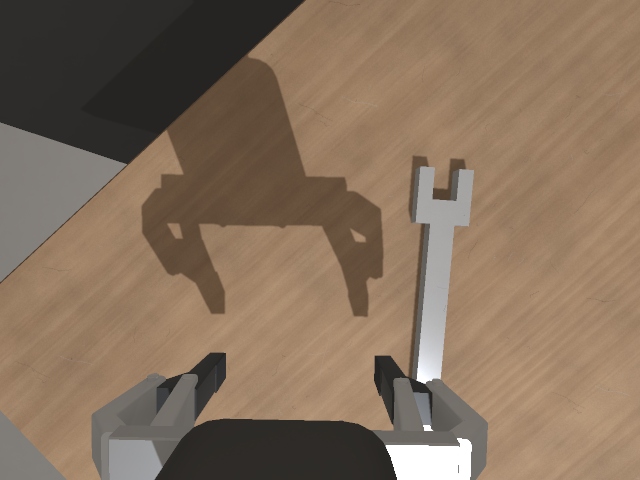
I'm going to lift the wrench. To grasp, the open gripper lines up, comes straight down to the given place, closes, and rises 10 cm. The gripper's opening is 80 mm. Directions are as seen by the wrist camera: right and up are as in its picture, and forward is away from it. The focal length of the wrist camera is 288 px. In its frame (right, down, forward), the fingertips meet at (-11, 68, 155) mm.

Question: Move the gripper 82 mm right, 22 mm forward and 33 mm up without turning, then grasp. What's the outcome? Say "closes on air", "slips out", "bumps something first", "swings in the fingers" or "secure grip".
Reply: secure grip

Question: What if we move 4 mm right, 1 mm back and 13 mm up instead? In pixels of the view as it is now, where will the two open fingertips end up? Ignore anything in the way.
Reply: (233, 342) and (382, 344)

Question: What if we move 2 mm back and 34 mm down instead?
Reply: (224, 431) and (375, 434)

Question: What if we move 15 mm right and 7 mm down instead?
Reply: (253, 378) and (402, 381)

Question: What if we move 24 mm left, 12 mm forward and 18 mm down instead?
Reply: (191, 386) and (328, 389)

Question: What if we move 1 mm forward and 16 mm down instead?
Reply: (226, 394) and (373, 396)
